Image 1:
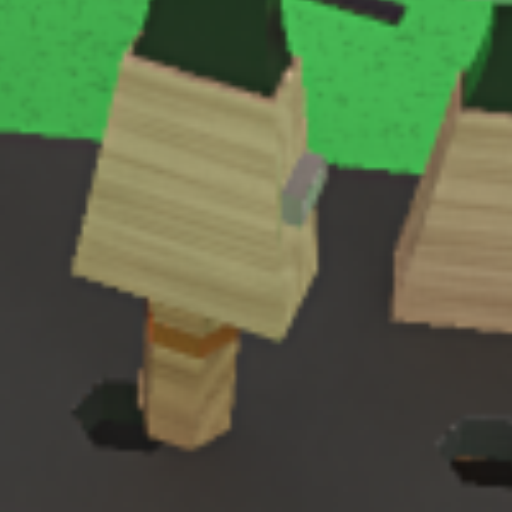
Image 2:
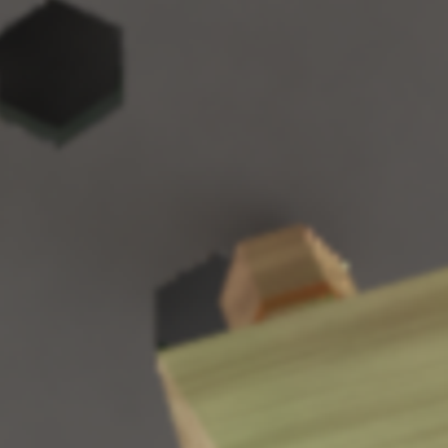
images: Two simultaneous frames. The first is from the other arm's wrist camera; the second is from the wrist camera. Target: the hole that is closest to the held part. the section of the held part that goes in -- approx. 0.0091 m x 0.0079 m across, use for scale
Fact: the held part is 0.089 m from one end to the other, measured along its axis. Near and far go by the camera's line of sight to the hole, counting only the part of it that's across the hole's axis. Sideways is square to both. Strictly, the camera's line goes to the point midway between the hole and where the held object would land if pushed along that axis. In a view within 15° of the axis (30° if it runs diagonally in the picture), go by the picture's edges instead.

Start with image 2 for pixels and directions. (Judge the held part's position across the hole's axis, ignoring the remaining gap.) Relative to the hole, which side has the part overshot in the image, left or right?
Right

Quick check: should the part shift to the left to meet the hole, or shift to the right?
It should shift to the left.

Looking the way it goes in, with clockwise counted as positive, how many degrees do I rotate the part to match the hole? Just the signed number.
-17

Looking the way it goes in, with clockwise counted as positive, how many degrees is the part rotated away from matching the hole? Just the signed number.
+17

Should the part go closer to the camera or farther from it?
Farther

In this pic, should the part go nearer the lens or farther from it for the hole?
Farther

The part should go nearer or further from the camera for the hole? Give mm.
Further, 1.3 mm.

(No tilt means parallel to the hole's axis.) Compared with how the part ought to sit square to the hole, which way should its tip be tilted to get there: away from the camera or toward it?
Away from the camera

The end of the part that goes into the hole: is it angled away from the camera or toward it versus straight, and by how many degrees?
Toward the camera, 4°

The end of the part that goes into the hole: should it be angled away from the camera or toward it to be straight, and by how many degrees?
Away from the camera, 4°
